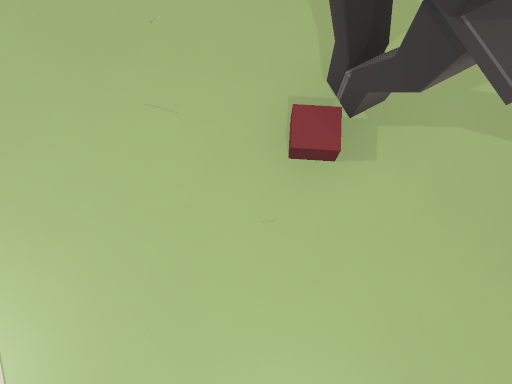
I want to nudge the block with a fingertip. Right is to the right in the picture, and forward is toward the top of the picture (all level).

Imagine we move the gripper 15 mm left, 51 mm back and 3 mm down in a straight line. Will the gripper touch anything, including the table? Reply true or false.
true
